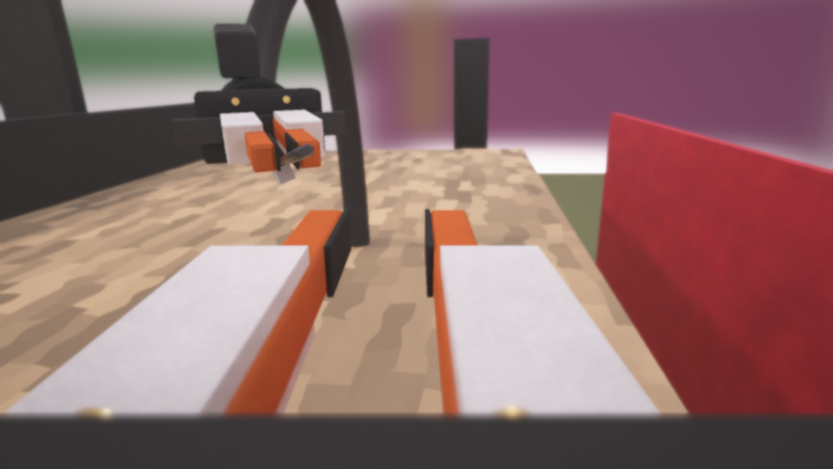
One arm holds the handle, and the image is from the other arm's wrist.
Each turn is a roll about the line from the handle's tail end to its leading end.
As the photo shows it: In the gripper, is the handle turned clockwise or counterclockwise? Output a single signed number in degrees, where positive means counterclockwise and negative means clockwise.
18

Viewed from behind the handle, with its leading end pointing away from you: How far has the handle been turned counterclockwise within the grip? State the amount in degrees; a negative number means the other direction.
-18

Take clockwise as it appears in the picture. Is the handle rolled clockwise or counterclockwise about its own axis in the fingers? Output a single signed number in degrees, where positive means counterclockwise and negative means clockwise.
18

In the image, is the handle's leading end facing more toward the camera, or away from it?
toward
